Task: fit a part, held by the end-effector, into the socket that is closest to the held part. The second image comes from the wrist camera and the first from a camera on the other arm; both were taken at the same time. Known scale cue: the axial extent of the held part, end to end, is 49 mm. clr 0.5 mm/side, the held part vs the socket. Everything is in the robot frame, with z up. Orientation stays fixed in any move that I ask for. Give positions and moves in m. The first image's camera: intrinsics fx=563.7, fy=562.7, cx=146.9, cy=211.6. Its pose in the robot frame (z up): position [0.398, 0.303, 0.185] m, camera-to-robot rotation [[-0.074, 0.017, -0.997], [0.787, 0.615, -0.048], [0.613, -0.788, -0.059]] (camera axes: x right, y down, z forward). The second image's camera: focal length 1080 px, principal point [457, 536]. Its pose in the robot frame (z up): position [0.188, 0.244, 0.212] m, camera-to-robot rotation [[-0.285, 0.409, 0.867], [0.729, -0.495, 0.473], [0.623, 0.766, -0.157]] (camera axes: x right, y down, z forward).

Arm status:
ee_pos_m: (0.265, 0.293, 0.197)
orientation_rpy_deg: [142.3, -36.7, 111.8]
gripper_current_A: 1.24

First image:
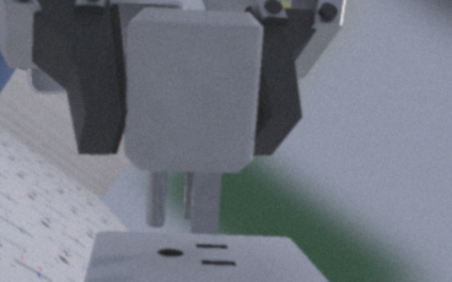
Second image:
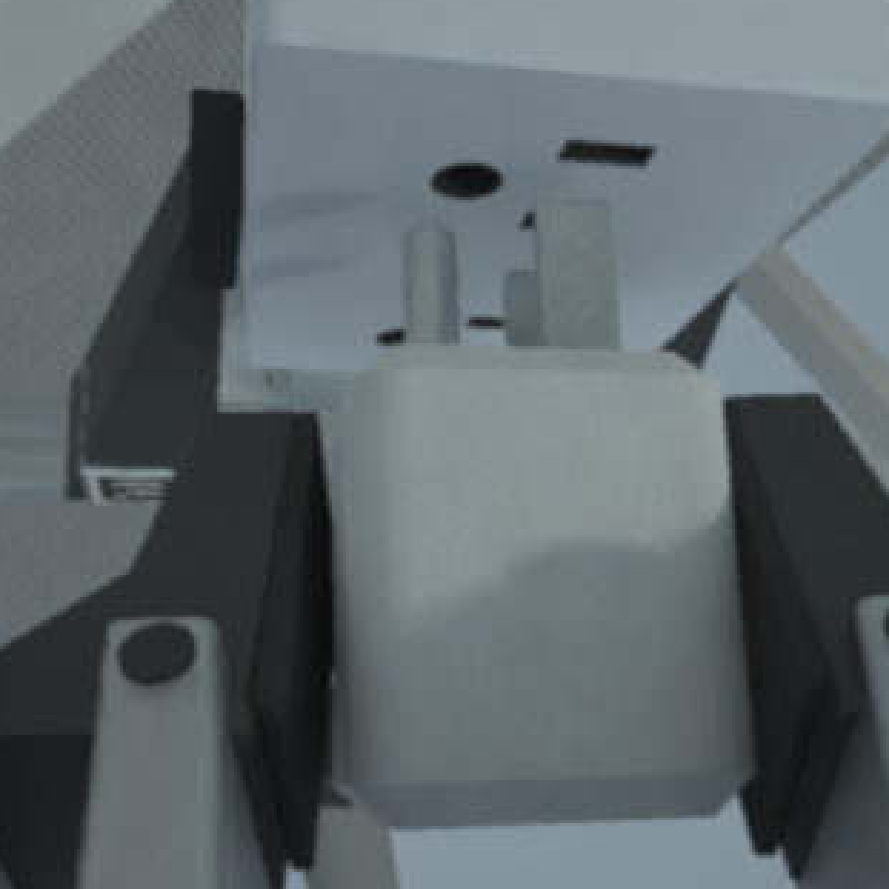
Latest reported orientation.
[142.3, -36.7, 111.8]
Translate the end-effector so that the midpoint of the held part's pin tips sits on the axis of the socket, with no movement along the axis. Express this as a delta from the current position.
(0.002, 0.004, 0.002)
